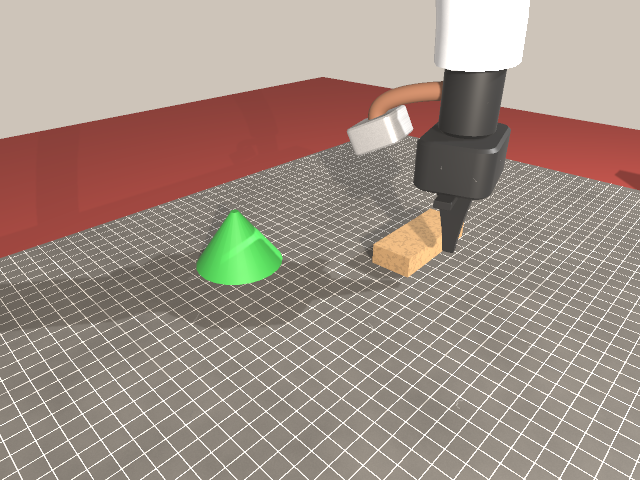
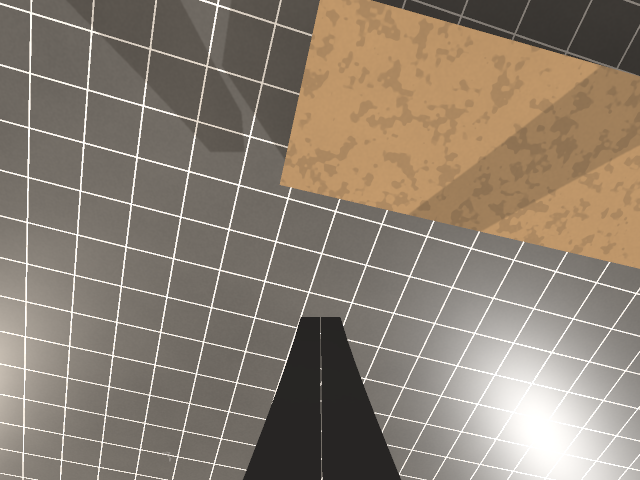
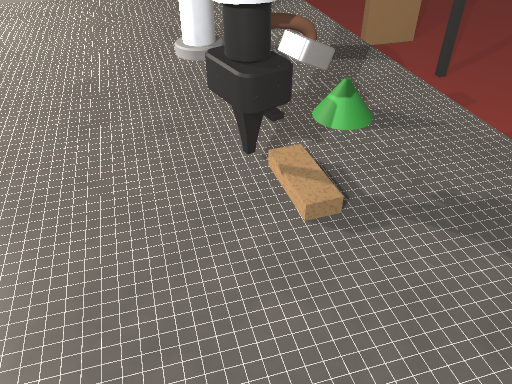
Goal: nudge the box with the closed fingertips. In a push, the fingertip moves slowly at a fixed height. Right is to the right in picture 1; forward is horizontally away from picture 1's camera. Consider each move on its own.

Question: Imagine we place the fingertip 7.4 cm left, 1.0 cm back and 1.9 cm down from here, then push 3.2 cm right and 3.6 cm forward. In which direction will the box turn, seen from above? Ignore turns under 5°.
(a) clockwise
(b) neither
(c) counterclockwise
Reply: b

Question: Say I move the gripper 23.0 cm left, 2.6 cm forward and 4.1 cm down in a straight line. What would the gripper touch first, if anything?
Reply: The cone

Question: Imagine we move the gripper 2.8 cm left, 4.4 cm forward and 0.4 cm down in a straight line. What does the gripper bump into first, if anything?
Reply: Nothing

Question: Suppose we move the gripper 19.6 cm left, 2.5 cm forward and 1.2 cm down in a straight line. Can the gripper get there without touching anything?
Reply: No.

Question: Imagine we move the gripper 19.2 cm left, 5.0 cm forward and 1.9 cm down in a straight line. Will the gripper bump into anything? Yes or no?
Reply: Yes

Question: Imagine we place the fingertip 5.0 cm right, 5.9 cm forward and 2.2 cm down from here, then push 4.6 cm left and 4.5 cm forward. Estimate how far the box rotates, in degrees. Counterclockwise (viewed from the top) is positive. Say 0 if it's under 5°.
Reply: 36

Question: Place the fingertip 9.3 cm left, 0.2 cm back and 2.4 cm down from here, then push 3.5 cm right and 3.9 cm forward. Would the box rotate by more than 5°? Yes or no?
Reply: No

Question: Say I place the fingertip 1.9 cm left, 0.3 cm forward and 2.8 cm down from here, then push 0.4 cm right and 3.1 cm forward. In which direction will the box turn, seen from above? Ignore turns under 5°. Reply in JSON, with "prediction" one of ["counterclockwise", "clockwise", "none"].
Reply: {"prediction": "clockwise"}

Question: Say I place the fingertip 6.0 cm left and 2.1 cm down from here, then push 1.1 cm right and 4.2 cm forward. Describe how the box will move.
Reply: It slides, and turns clockwise by about 10° (seen from above).

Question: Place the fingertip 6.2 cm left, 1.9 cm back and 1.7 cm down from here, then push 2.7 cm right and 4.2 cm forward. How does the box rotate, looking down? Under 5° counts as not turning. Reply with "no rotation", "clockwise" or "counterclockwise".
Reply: no rotation

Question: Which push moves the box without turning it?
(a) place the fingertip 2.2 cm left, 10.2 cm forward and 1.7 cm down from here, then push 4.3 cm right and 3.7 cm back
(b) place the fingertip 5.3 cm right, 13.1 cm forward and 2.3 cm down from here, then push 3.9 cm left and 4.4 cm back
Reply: (b)
